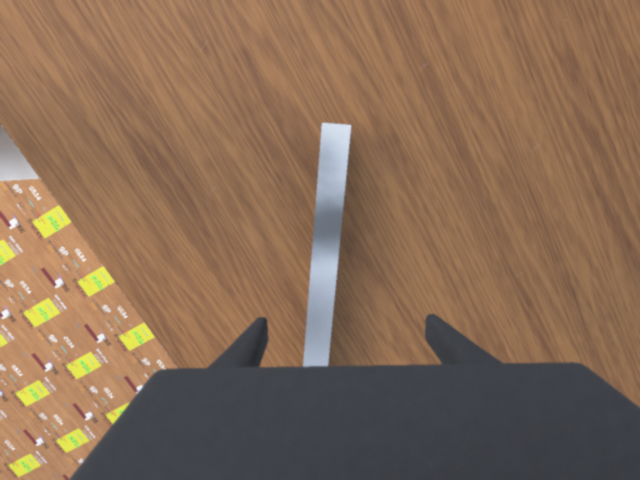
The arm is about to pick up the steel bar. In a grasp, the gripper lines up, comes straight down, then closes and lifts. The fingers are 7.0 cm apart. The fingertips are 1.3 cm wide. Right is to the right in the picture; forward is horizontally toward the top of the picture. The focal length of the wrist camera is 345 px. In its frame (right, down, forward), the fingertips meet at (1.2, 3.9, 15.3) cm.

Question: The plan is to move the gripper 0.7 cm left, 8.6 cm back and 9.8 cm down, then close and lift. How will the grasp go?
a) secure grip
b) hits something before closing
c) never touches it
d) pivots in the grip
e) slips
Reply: d

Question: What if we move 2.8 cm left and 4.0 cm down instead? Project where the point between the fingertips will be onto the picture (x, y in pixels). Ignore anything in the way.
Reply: (291, 294)

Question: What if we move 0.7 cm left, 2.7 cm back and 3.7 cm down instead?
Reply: (328, 342)

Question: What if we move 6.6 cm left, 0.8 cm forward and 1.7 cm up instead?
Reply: (180, 331)

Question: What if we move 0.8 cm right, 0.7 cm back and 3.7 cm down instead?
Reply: (355, 308)

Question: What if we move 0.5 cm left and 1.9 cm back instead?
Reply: (334, 366)

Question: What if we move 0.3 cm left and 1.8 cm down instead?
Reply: (338, 311)

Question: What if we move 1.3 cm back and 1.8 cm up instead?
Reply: (349, 379)
